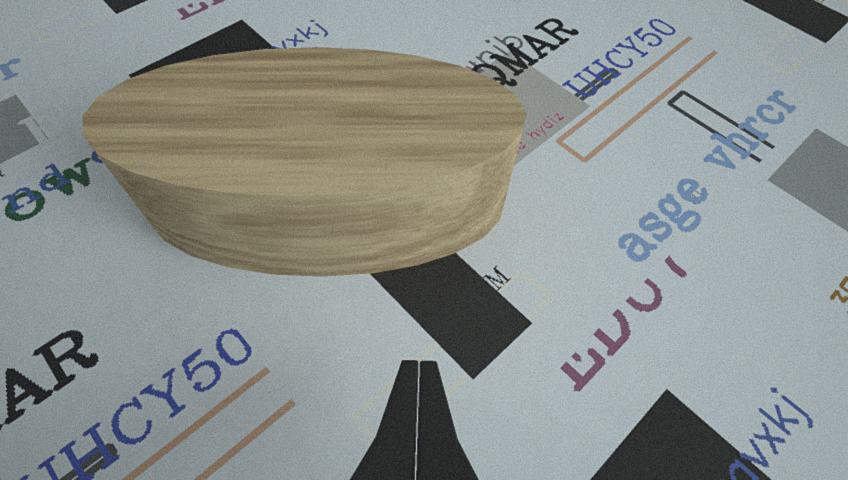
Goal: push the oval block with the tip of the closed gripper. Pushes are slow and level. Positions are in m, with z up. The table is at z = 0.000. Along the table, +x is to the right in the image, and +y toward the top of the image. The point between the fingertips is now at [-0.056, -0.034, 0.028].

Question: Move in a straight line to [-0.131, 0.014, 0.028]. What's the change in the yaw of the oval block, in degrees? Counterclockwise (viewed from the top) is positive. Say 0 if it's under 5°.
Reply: 0
